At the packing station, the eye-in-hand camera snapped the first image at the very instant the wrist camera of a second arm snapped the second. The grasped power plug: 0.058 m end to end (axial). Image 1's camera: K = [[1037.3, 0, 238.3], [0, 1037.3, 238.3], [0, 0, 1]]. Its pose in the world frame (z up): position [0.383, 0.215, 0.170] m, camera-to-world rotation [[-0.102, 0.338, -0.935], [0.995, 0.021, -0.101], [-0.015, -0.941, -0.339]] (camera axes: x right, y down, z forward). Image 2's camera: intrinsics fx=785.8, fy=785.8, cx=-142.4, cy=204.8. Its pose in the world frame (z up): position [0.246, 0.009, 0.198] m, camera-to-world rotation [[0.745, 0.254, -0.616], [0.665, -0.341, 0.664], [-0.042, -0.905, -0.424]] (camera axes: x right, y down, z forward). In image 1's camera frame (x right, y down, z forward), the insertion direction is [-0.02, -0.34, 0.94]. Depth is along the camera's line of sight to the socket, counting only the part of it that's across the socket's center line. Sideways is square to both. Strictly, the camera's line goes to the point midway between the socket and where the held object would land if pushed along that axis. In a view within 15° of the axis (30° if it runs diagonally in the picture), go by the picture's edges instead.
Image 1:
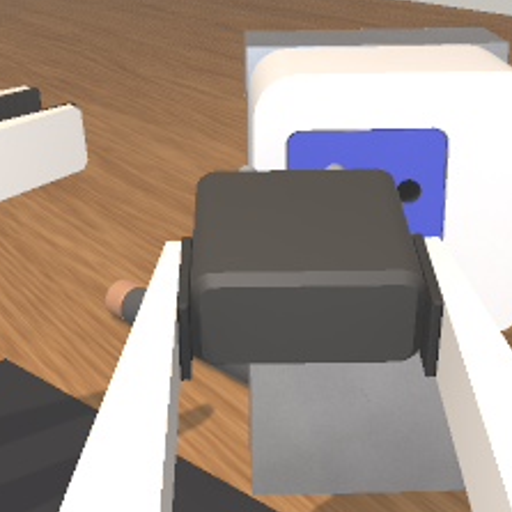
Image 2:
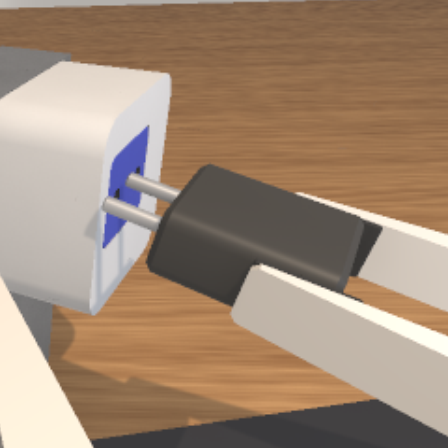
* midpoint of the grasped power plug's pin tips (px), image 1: [290, 172]
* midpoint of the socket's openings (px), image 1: [366, 192]
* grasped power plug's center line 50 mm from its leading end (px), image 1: [305, 299]
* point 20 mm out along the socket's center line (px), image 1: [379, 221]
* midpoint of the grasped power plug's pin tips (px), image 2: [116, 190]
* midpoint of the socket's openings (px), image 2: [127, 185]
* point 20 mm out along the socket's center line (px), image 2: [197, 199]
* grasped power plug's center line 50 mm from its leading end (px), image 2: [308, 265]
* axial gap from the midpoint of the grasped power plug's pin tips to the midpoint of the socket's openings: 1.9 mm
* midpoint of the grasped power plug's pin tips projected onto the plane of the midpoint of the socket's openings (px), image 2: [109, 189]
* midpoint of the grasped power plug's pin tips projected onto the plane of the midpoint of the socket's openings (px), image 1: [290, 170]
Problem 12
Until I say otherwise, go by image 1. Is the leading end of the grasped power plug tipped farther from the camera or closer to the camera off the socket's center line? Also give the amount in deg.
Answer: closer, 10°
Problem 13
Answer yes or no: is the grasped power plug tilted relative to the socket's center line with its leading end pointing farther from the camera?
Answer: no
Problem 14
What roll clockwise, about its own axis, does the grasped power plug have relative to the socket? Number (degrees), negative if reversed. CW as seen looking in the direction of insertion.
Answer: 0
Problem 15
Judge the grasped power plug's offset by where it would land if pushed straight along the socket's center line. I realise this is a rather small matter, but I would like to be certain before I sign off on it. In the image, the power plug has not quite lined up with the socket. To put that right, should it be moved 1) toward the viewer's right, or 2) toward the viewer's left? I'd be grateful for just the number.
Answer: 1
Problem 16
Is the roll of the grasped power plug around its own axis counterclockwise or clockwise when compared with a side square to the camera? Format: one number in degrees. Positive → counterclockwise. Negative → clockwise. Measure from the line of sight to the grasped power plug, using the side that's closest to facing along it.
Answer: -6
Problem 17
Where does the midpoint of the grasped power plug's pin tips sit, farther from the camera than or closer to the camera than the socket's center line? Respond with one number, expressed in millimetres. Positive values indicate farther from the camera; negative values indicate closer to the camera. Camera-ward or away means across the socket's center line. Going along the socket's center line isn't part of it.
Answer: -10.8
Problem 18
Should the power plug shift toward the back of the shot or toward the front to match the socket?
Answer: Toward the back
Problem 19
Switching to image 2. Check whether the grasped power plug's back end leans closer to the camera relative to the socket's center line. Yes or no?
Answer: no
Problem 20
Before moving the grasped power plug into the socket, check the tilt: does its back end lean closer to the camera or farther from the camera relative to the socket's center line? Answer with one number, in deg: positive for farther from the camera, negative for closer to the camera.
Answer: 4
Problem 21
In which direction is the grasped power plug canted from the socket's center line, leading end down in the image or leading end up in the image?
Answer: up
